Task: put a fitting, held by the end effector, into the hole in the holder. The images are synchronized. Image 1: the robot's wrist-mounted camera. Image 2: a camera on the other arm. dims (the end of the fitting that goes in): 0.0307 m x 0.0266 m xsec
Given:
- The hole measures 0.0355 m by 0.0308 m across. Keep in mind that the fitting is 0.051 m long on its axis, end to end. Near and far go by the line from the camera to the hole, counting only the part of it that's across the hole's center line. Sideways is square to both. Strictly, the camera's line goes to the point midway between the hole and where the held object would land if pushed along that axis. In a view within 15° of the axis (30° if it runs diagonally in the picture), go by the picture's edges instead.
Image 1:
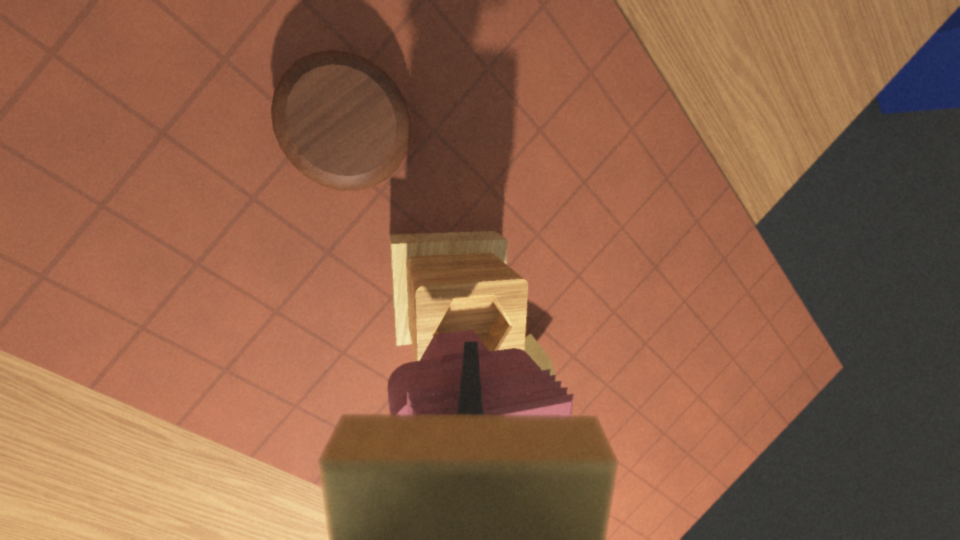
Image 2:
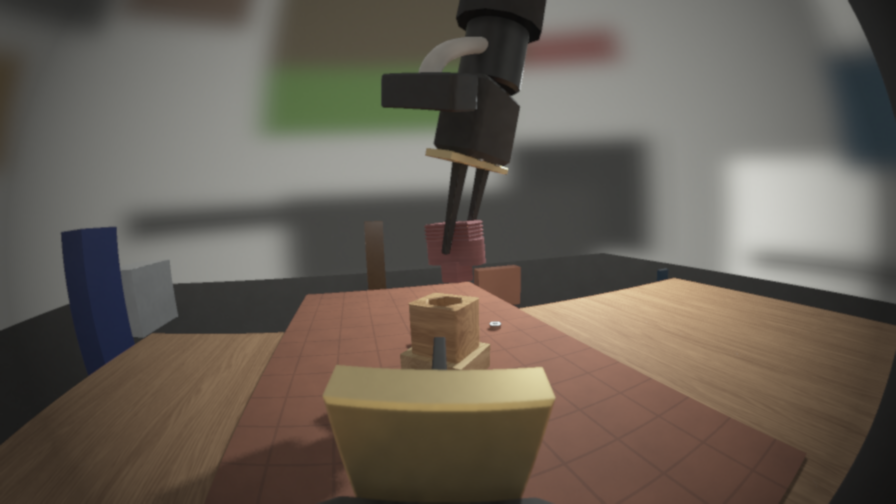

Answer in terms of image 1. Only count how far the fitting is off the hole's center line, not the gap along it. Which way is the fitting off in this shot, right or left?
It's off to the left.
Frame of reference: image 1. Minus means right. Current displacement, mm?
13.3 mm
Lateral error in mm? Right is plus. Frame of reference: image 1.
-13.3 mm
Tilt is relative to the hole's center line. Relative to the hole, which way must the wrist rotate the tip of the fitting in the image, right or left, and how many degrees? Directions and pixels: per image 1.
Right, 3 degrees
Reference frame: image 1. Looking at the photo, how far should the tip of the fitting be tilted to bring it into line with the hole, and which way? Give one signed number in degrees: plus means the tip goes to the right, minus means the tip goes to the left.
3°
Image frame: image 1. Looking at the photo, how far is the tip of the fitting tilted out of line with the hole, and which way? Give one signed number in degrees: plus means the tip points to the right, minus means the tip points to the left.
-3°
